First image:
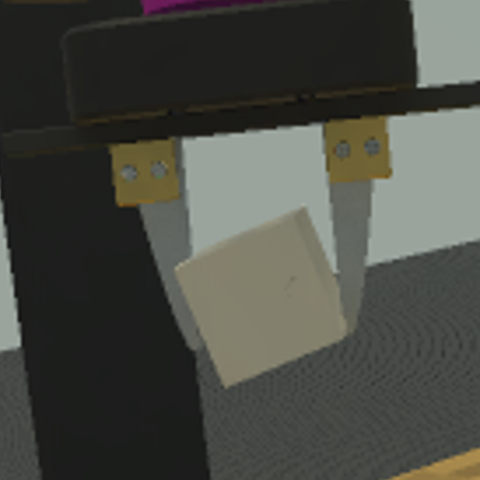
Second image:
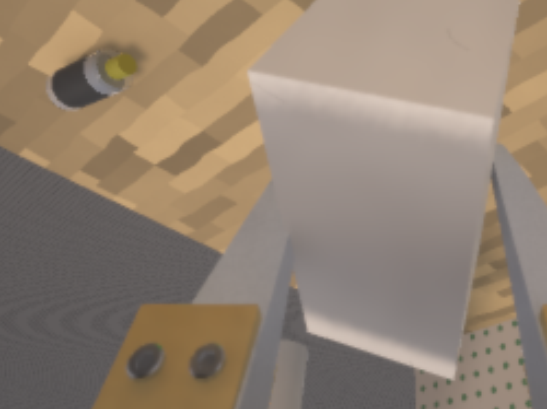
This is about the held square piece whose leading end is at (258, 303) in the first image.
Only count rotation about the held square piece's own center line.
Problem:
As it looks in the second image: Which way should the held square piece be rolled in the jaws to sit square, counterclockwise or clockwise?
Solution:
counterclockwise
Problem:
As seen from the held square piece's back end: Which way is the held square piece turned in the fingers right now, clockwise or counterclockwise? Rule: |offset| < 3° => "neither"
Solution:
clockwise
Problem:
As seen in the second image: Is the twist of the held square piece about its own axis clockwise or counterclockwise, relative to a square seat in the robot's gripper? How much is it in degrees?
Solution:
clockwise, 17°
